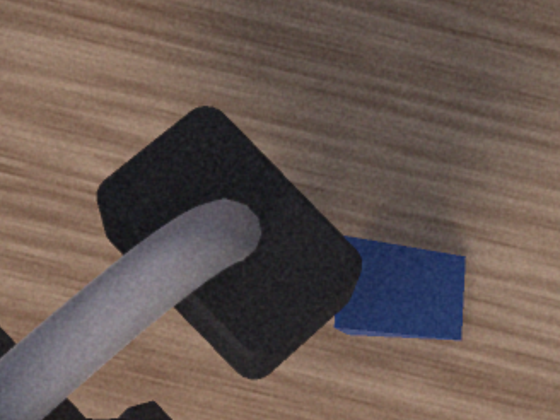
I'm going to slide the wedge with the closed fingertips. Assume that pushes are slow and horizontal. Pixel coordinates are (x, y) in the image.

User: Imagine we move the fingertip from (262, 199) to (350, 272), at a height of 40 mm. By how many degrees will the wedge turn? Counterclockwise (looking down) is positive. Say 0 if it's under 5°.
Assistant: 0
